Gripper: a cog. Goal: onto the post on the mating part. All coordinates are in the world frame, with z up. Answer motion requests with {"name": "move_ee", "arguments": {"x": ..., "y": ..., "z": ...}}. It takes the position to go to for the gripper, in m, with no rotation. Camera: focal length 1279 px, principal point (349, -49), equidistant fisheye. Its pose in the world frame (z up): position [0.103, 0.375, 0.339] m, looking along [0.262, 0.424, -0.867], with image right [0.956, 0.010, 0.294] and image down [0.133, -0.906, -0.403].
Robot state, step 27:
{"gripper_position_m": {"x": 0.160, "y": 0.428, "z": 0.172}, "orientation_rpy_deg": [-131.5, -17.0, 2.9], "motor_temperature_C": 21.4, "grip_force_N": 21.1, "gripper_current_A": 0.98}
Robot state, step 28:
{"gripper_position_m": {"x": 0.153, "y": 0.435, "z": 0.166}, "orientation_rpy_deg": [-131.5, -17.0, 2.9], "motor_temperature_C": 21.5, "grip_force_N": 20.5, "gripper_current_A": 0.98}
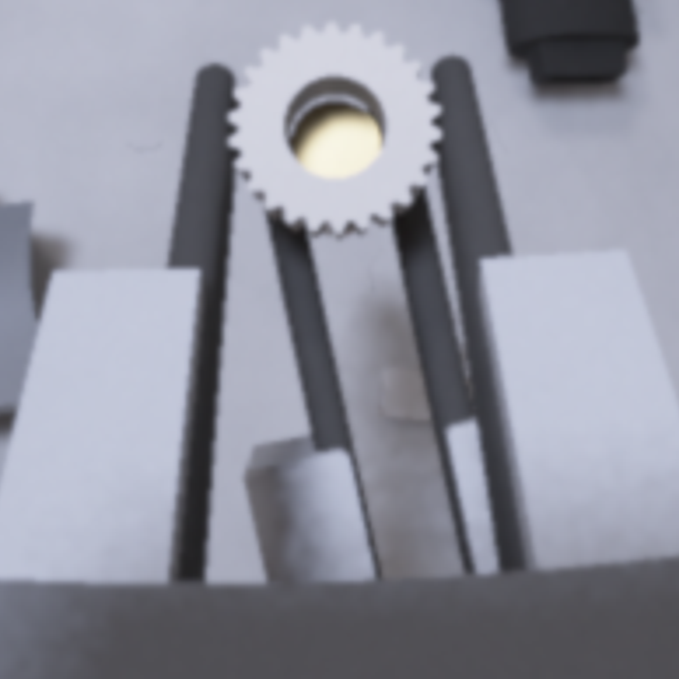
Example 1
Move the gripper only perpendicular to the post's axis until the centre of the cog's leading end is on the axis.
{"name": "move_ee", "arguments": {"x": 0.153, "y": 0.435, "z": 0.166}}
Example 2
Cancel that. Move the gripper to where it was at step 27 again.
{"name": "move_ee", "arguments": {"x": 0.160, "y": 0.428, "z": 0.172}}
